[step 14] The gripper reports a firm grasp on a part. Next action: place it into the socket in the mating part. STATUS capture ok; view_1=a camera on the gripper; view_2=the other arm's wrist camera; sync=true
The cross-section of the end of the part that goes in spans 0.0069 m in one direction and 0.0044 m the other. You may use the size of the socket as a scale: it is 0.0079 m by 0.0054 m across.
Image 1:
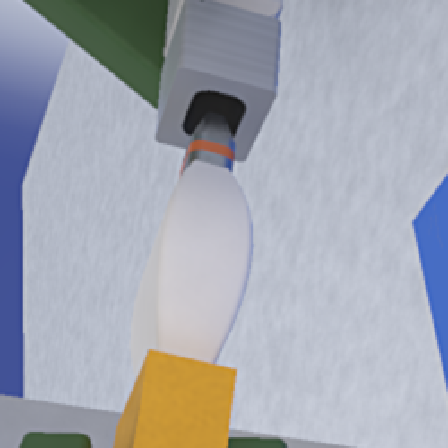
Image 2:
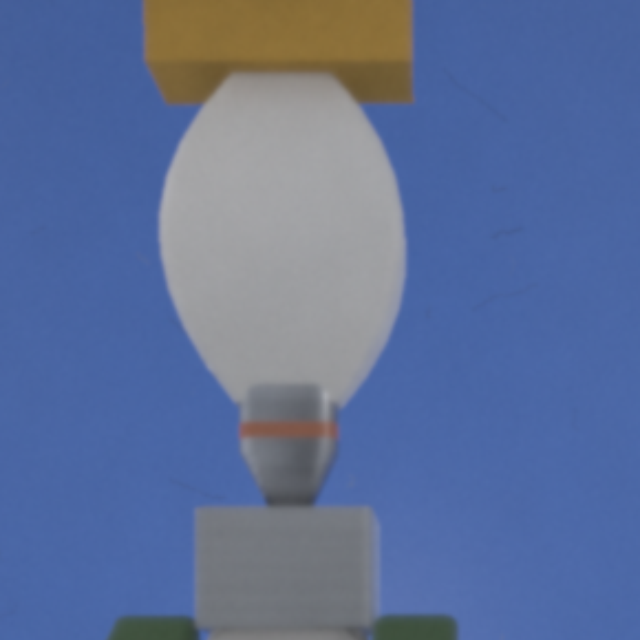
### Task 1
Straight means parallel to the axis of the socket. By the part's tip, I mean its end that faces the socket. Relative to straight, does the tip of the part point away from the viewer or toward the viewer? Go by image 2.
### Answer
away
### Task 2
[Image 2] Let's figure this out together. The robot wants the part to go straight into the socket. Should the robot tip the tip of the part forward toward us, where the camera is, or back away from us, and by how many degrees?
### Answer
Forward toward us, 3 degrees.
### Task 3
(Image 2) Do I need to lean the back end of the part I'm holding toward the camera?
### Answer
No.
